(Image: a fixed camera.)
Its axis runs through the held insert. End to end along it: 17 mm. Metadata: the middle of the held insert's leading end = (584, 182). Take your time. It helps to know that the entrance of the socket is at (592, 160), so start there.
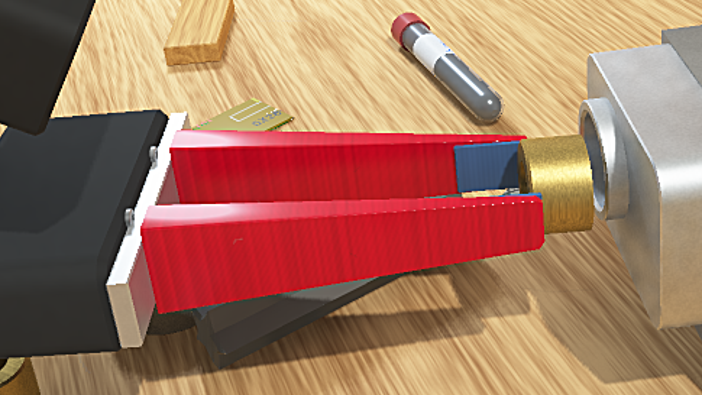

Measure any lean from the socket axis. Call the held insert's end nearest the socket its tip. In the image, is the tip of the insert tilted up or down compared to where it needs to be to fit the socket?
down

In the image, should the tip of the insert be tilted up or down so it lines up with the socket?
up

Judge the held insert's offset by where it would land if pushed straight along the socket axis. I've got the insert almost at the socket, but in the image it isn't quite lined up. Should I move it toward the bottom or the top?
top

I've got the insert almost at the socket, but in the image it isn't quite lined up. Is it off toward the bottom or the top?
bottom

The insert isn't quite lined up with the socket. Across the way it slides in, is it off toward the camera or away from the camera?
toward

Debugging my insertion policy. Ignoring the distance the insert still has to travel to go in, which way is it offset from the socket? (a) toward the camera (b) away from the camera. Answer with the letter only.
a

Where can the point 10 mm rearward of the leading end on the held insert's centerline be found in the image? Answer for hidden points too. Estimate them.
(548, 185)

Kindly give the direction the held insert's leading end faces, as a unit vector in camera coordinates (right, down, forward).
[1.00, -0.08, -0.02]

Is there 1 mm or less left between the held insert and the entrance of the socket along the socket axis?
No

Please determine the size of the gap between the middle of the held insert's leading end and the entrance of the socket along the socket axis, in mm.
4.6

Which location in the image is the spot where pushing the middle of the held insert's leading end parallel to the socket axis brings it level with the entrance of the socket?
(600, 180)
